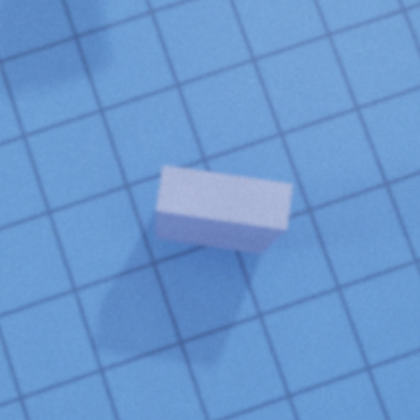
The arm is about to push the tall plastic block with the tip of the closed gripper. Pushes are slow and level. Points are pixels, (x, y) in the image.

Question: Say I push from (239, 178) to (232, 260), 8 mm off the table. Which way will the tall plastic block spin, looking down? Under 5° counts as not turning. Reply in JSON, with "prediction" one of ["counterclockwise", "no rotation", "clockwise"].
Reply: {"prediction": "clockwise"}

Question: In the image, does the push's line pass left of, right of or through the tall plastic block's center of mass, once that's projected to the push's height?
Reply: Right of it

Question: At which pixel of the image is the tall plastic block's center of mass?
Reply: (217, 213)

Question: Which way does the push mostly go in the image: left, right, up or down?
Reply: down
